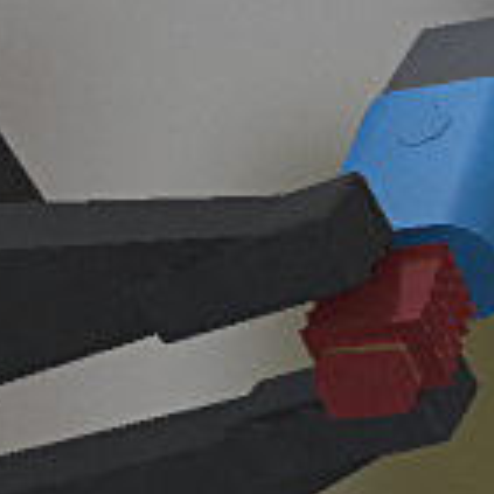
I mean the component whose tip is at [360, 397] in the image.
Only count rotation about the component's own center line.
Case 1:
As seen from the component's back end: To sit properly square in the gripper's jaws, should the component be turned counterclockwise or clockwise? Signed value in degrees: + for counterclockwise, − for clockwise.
-12
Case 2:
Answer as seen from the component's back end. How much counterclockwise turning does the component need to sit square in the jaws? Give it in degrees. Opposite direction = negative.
-12
